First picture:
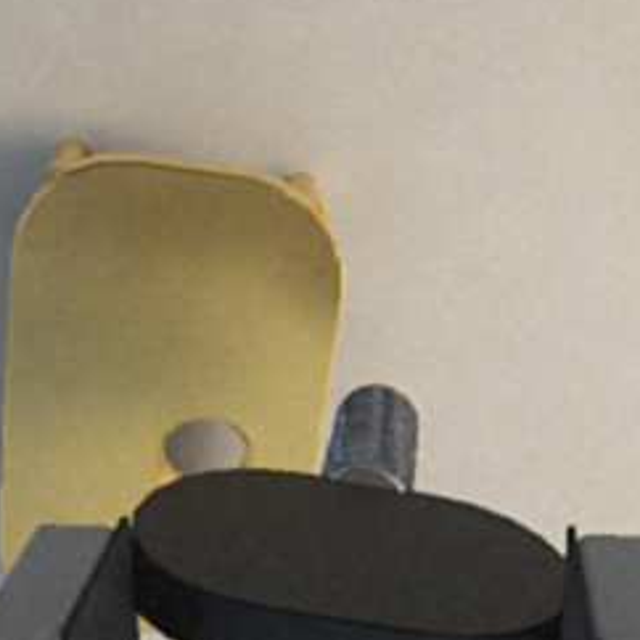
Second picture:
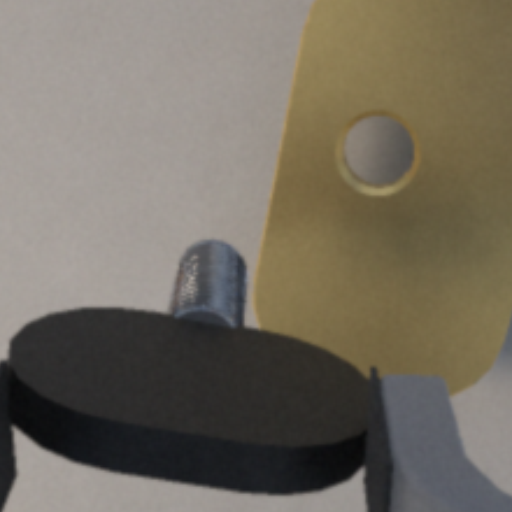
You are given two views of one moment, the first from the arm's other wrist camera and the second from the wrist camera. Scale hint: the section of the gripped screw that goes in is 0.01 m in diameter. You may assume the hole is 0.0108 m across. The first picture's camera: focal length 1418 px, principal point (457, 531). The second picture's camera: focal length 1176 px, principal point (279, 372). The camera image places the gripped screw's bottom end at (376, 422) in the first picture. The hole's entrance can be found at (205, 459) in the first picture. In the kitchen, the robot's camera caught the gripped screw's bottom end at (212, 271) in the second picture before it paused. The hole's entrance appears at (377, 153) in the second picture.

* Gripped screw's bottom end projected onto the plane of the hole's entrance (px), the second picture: (242, 235)
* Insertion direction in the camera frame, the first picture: [-0.16, -0.49, 0.85]
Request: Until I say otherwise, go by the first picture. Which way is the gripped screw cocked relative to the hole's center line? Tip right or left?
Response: Right
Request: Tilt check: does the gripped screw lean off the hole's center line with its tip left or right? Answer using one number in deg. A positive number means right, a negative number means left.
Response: 9.4
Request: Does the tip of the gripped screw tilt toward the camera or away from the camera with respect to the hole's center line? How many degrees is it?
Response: Away, 5.2°
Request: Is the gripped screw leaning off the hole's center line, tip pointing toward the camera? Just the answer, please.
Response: No
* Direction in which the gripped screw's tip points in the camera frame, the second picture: [0.01, -0.43, 0.90]
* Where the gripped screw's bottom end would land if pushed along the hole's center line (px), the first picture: (358, 353)
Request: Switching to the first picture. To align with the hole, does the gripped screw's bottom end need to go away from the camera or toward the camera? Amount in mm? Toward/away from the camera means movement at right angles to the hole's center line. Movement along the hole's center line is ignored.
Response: Away, 12 mm
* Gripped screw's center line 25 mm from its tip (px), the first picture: (362, 512)
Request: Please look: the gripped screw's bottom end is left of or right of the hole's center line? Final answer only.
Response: Right
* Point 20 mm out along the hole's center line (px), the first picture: (207, 534)
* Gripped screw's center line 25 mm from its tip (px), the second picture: (201, 345)
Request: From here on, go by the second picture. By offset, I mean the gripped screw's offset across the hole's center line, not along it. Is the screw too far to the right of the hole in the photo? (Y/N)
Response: N
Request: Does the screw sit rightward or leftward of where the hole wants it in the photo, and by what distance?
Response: Leftward, 21 mm
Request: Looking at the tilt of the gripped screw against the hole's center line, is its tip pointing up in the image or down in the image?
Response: Up
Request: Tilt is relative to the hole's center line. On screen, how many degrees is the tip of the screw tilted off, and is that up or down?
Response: 4.5°, up
